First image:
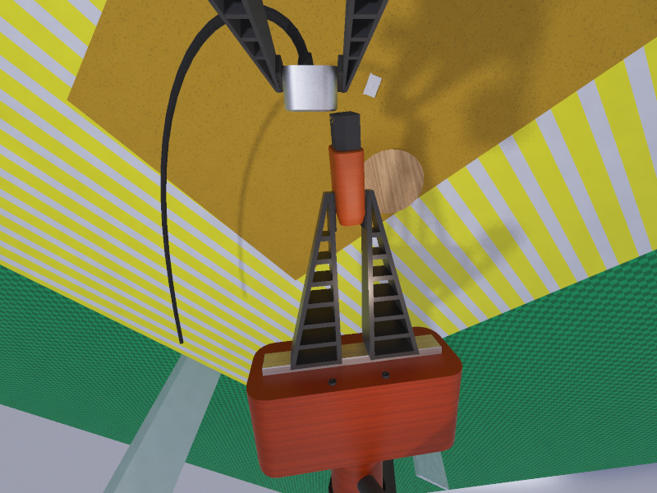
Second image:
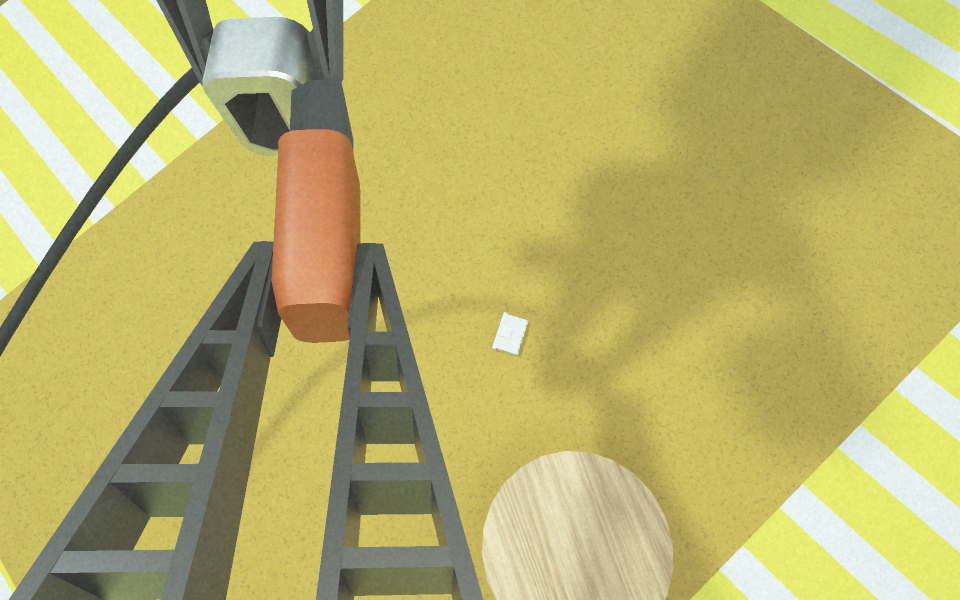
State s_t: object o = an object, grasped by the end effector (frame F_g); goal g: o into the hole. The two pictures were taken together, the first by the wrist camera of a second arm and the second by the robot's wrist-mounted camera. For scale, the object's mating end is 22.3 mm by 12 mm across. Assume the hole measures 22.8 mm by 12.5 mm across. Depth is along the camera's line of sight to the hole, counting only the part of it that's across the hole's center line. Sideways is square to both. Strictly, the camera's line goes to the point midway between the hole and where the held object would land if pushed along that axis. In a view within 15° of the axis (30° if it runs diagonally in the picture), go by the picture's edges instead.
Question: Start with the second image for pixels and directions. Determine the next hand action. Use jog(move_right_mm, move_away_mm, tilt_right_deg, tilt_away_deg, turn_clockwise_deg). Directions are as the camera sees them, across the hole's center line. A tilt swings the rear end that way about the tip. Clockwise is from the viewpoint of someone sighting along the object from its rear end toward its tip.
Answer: jog(-14.2, 12.8, -5, 2, -7)

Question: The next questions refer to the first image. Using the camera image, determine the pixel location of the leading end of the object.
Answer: (343, 113)

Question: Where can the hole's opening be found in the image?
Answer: (307, 109)

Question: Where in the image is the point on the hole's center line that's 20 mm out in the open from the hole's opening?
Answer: (309, 149)

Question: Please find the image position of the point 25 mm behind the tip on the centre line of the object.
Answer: (346, 164)

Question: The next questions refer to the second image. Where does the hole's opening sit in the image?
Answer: (261, 123)

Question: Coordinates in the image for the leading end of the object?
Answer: (323, 111)

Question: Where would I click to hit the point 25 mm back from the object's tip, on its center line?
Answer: (321, 197)

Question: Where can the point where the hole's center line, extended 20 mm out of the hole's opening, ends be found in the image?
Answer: (250, 189)

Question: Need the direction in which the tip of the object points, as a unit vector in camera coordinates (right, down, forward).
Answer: [-0.08, -0.92, 0.38]

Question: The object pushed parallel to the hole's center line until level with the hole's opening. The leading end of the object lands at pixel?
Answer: (323, 105)

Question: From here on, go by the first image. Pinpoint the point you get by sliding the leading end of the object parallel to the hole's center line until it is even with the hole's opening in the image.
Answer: (343, 109)

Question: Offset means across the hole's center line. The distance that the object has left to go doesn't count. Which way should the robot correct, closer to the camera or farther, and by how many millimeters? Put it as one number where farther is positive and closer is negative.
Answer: +6.2 mm

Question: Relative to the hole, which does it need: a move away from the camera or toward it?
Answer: away
